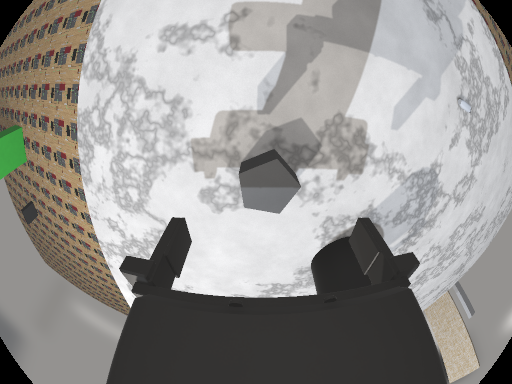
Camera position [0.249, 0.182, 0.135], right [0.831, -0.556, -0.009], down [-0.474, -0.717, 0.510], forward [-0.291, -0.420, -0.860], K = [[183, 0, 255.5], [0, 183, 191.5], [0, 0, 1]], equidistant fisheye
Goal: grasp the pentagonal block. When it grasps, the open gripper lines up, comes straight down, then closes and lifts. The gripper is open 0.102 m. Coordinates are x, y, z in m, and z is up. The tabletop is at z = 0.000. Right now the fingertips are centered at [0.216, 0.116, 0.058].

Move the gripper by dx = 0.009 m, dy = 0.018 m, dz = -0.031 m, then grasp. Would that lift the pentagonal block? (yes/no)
no
